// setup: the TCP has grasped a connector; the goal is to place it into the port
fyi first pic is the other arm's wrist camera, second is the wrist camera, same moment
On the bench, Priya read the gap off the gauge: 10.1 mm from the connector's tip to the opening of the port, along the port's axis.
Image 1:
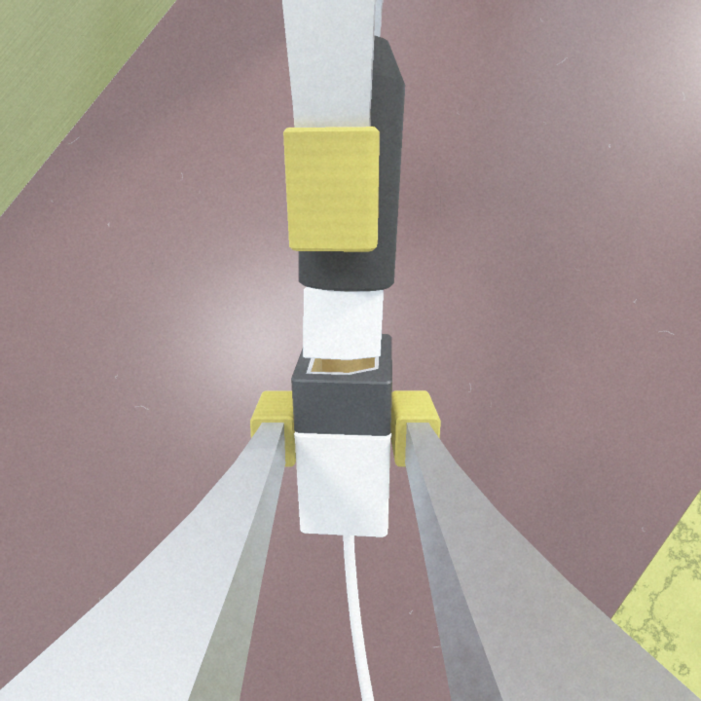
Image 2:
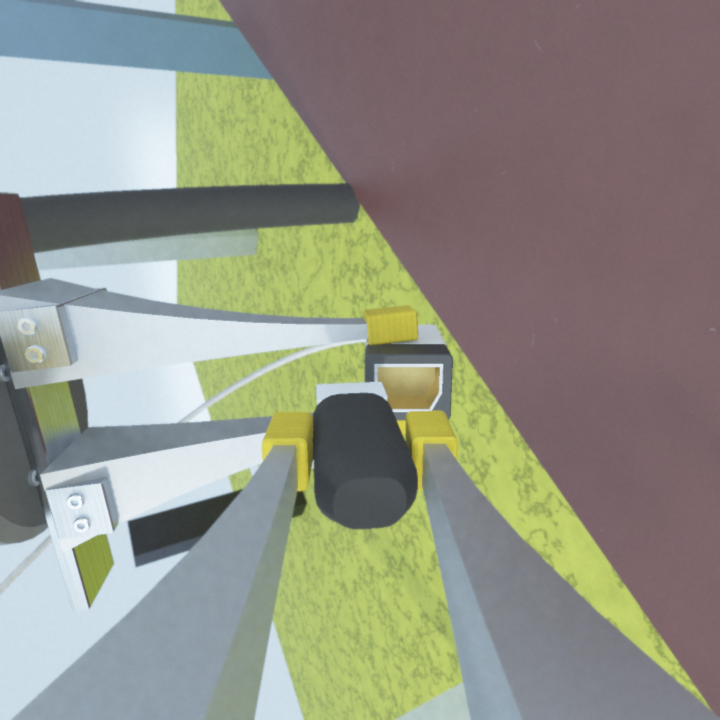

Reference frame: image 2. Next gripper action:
Swing the connector's back end 7° left, pivoting on its tip. Shift the connector 17.4 mm right and 1.0 mm towards the camera. Then slide it straight in.
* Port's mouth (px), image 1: [345, 354]
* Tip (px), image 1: [345, 344]
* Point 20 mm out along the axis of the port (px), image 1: [344, 269]
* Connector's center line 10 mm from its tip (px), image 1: [346, 292]
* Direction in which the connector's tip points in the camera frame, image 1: [-0.03, 0.96, 0.29]
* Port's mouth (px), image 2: [408, 388]
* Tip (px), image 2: [349, 404]
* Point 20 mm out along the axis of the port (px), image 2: [412, 413]
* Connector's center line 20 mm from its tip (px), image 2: [355, 435]
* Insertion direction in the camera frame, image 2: [0.04, -0.27, 0.96]
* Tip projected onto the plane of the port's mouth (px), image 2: [350, 392]
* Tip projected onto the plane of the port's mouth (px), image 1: [346, 391]
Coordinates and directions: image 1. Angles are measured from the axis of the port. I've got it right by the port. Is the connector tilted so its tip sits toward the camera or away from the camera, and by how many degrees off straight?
Tip toward the camera, 7°
